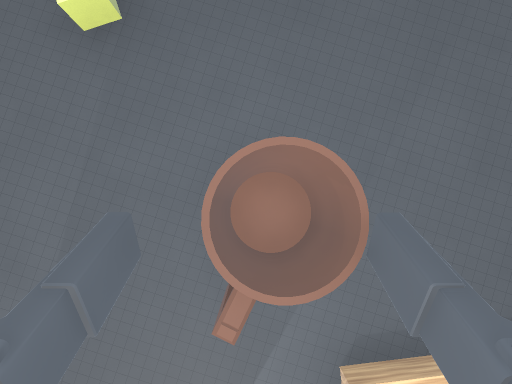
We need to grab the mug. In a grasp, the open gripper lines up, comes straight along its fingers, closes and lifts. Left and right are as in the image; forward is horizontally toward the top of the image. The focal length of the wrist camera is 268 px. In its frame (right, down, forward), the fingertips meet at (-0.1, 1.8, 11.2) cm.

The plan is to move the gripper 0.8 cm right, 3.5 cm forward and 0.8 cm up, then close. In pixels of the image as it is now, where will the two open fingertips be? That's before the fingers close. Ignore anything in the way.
(150, 147) and (399, 148)

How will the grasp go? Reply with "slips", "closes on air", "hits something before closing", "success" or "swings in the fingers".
closes on air

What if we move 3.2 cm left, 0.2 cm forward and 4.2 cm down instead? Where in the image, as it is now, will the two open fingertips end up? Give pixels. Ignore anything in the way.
(113, 222) and (283, 222)

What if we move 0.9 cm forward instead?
(137, 213) and (370, 213)

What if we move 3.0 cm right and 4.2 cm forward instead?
(209, 135) and (438, 136)
